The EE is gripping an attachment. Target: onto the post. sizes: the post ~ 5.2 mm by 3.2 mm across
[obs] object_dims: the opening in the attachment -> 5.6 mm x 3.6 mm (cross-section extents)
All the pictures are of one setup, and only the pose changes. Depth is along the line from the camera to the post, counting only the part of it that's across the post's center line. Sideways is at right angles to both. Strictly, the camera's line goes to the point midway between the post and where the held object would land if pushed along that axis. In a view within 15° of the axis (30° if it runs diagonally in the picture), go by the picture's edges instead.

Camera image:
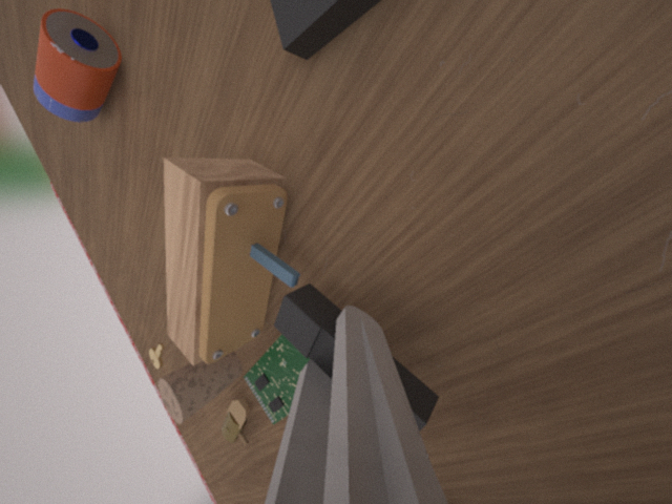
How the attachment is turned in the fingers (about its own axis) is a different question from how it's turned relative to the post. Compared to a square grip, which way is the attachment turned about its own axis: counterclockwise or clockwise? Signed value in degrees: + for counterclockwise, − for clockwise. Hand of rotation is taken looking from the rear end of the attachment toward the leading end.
23

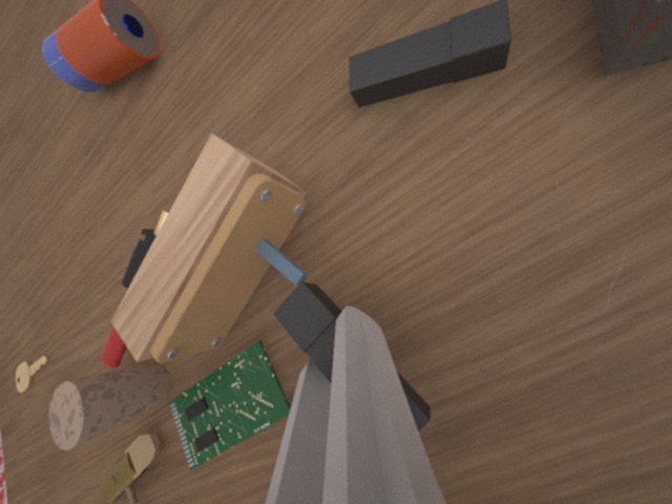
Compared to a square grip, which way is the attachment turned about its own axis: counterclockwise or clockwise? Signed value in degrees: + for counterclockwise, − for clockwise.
-8
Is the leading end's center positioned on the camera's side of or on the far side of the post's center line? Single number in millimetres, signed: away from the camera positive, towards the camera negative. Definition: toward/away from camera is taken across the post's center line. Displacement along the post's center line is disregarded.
-1

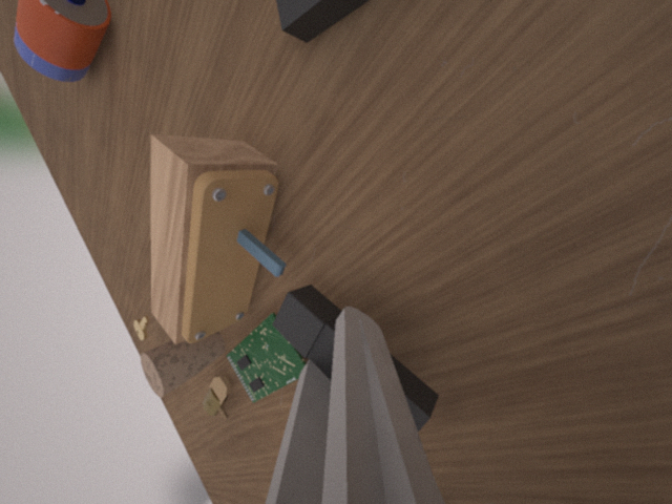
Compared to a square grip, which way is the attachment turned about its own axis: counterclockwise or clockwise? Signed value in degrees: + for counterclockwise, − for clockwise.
13
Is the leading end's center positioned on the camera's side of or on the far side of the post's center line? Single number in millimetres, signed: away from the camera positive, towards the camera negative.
4

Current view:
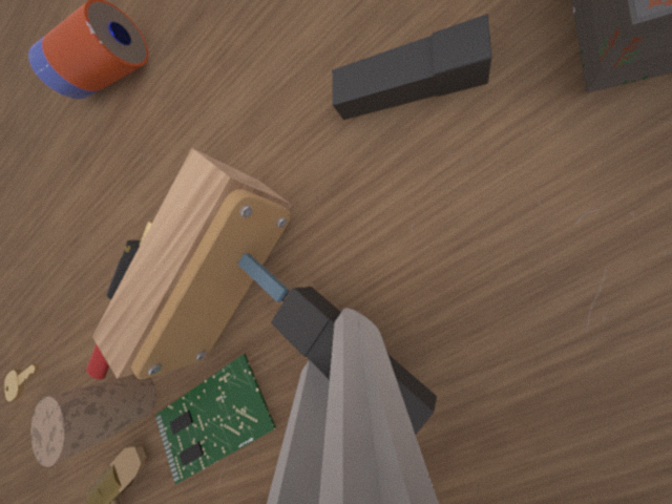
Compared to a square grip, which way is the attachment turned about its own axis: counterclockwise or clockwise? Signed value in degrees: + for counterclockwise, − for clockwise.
0
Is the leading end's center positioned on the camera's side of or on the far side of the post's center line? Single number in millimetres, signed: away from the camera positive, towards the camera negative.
0

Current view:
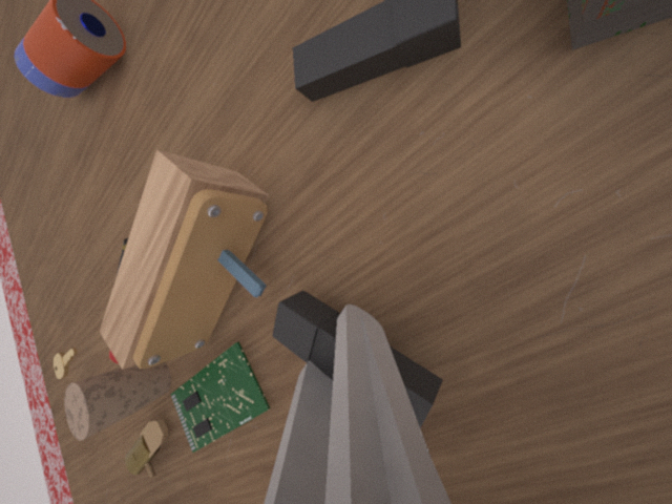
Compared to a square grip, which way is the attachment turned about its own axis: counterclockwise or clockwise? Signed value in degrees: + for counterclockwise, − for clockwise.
20
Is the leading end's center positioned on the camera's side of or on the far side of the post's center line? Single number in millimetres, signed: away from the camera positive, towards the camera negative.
2

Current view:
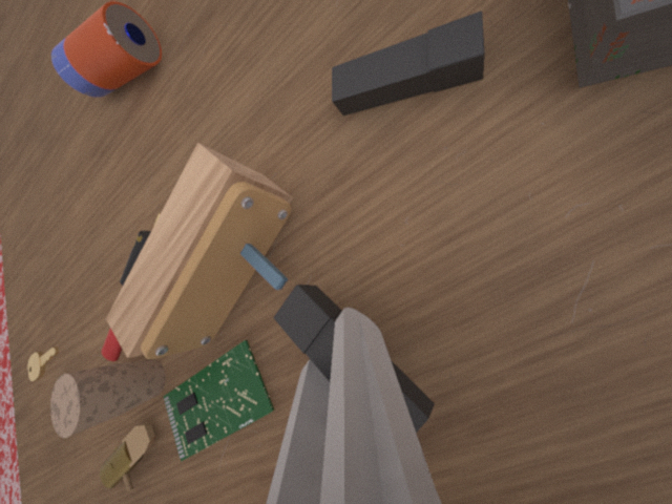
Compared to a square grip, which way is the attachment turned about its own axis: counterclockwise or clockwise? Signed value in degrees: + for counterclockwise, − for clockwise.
0
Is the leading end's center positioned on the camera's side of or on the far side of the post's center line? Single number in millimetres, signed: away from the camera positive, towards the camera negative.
-2

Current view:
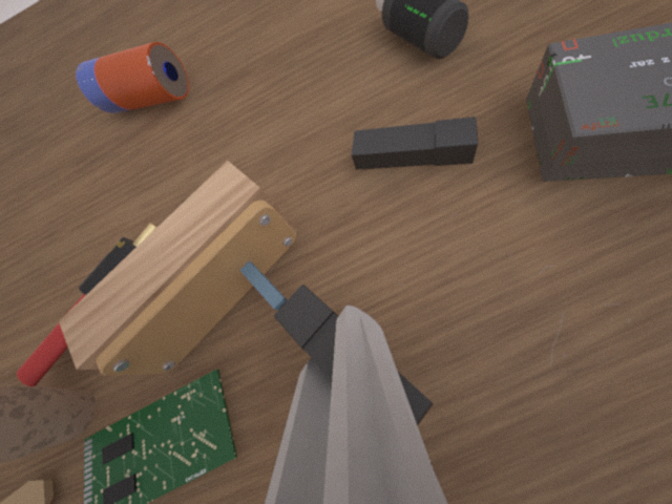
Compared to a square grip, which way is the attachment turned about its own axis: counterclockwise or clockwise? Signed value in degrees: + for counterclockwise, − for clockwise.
-21
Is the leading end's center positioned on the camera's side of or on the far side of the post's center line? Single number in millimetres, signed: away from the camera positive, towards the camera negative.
0

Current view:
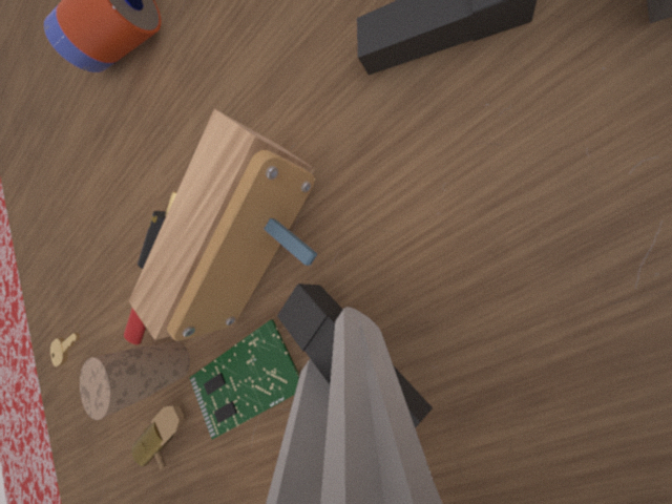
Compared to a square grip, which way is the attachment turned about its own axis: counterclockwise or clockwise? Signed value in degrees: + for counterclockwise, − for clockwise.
4
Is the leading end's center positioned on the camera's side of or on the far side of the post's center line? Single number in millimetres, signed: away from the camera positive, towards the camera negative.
7
